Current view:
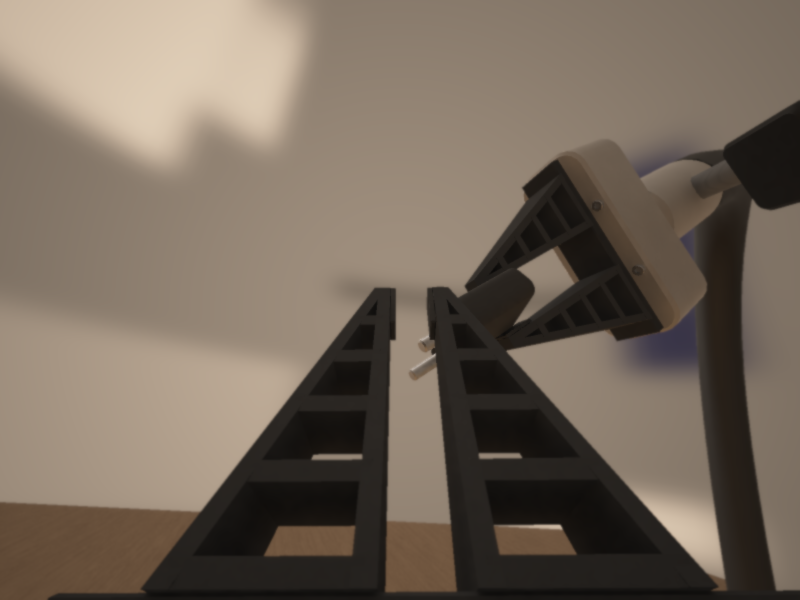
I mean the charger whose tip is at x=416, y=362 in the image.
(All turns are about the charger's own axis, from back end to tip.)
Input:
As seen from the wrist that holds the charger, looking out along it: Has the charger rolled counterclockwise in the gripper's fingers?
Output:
No
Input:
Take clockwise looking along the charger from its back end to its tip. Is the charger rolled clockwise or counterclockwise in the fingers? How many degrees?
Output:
Clockwise, 25 degrees
